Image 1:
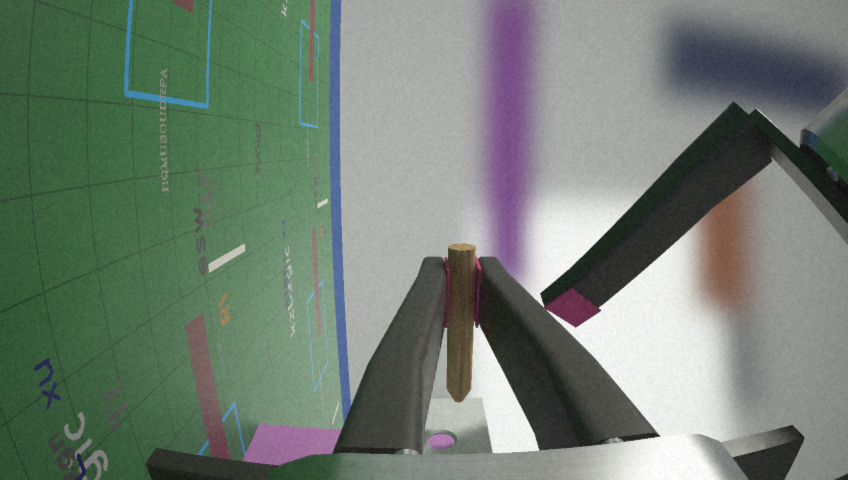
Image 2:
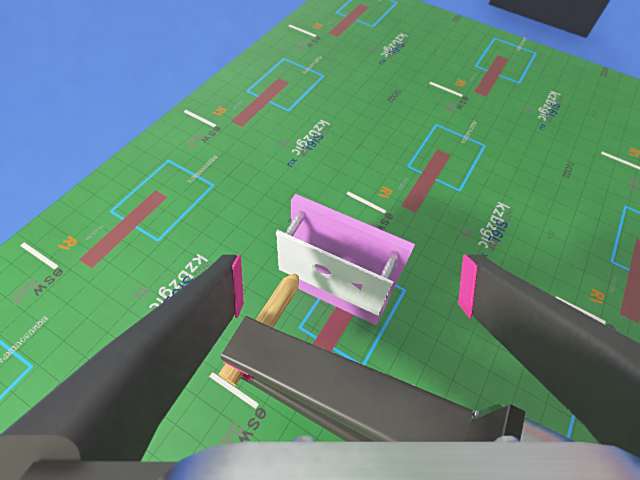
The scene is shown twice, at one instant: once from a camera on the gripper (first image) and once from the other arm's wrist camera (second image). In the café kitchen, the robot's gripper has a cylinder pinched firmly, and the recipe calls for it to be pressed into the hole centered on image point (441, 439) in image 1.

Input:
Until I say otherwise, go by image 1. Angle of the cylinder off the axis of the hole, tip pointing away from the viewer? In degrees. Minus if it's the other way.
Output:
-3
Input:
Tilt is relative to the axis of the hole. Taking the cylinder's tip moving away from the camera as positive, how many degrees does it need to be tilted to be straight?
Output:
3°
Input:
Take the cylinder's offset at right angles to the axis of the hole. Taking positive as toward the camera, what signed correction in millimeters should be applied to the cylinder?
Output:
+11.2 mm
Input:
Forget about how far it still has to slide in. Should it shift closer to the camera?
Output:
Yes
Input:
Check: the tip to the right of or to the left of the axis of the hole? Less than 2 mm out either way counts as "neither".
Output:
right
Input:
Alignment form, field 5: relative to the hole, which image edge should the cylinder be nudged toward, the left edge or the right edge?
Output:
Left edge
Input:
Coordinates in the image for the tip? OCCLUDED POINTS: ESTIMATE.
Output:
[458, 400]
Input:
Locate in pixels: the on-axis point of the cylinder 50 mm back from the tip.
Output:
[461, 290]
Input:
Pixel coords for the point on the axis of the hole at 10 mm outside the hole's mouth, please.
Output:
[441, 421]
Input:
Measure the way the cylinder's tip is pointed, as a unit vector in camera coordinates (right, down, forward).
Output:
[0.01, 0.97, 0.24]
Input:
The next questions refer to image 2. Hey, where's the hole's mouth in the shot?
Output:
[321, 271]
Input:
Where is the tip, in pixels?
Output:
[296, 275]
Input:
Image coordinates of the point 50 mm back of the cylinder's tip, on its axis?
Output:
[247, 350]
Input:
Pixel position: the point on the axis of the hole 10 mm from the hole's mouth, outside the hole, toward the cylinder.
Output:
[314, 284]
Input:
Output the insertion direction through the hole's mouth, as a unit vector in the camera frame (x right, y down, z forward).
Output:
[0.44, -0.75, 0.50]
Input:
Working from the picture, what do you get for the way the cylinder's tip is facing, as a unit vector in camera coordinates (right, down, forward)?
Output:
[0.48, -0.73, 0.48]
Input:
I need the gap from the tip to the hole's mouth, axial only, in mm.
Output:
13.1 mm
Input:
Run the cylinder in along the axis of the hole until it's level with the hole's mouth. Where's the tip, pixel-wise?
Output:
[306, 257]
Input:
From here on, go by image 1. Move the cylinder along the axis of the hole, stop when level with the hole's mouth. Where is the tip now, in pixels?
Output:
[457, 423]
